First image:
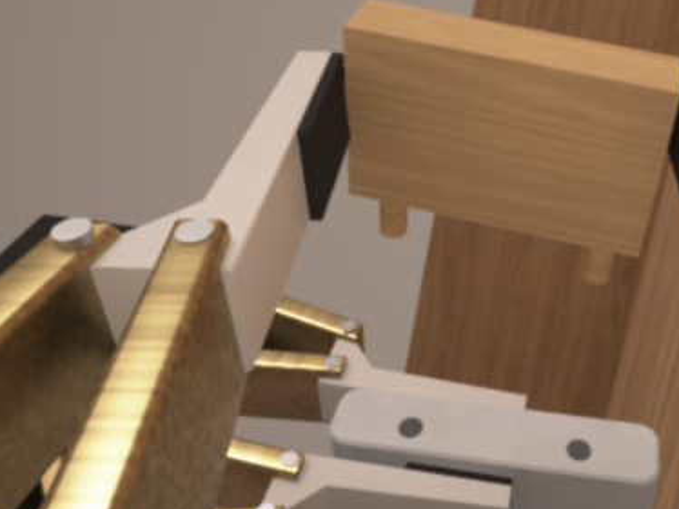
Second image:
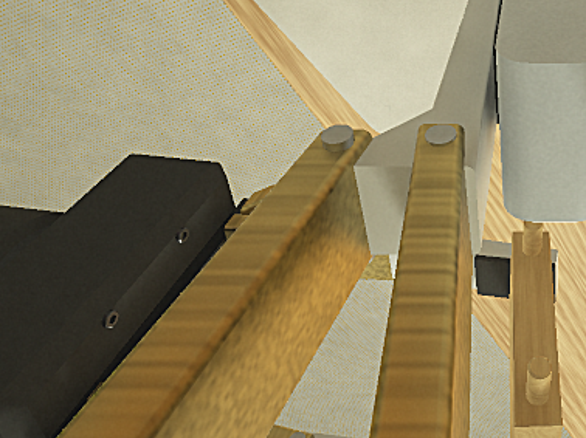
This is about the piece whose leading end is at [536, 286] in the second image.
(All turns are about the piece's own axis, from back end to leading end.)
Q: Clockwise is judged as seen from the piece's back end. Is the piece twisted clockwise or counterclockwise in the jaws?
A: Clockwise
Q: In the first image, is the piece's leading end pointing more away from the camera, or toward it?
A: Away
